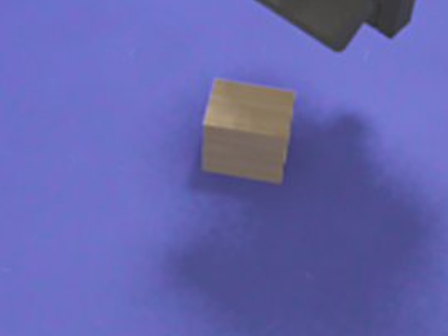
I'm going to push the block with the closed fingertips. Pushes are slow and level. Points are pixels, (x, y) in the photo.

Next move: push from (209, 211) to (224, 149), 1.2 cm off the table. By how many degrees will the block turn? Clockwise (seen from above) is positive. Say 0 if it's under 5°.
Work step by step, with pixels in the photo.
In the photo, it goes mostly up.
The center of mass is at (247, 131). Projected to the push's height, it's at (247, 141).
The push's line passes left of the center of mass.
Pushing up, left of the center of mass, turns it clockwise.
Answer: 30
